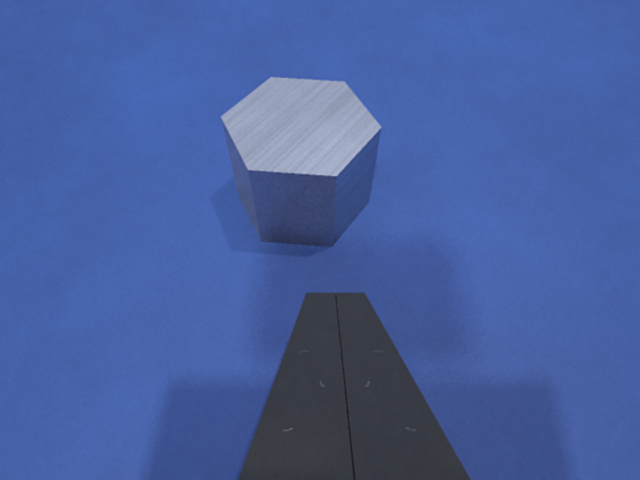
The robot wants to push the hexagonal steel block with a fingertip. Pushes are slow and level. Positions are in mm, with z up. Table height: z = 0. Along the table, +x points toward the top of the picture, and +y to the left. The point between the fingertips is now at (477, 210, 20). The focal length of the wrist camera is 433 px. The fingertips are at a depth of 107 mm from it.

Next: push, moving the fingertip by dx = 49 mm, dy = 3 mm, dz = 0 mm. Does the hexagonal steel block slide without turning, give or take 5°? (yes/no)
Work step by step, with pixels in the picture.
The push goes from (335, 302) to (322, 159).
In the picture, it goes mostly up.
The center of mass is at (301, 163). Projected to the push's height, it's at (301, 156).
The push's line passes right of the center of mass.
Pushing up, right of the center of mass, turns it counterclockwise.
Answer: no

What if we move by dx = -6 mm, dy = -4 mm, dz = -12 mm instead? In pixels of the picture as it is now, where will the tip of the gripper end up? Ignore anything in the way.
(350, 343)

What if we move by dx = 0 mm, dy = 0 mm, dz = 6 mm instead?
(335, 291)

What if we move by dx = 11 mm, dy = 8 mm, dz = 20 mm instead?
(304, 216)

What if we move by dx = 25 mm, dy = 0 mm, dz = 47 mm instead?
(342, 73)
